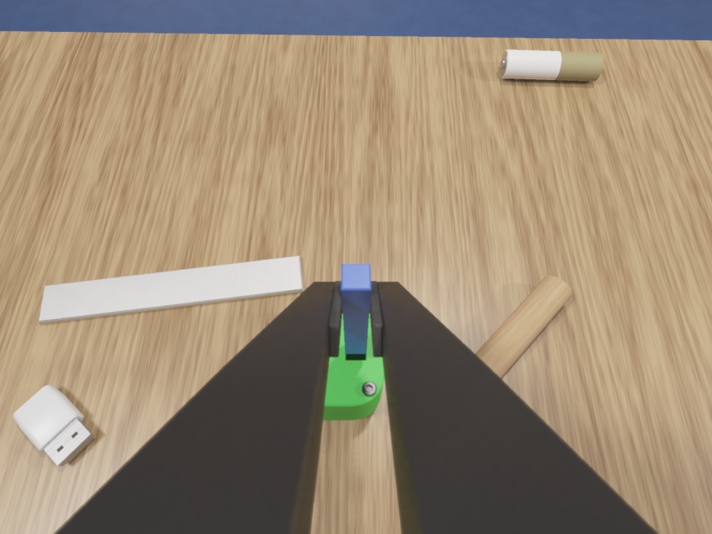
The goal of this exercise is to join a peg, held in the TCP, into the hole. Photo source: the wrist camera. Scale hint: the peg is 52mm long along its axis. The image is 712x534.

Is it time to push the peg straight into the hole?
Yes. It's lined up and straight, so slide it straight in.
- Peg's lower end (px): (355, 343)
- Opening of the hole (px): (355, 350)
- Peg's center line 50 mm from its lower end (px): (356, 279)
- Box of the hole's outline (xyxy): [345, 339, 366, 360]
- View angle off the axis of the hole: 18°
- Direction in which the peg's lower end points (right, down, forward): [0.00, 0.46, 0.89]
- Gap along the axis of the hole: 7 mm
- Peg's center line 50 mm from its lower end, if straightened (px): (355, 279)
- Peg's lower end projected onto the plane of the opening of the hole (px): (355, 350)
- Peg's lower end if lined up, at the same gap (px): (355, 343)
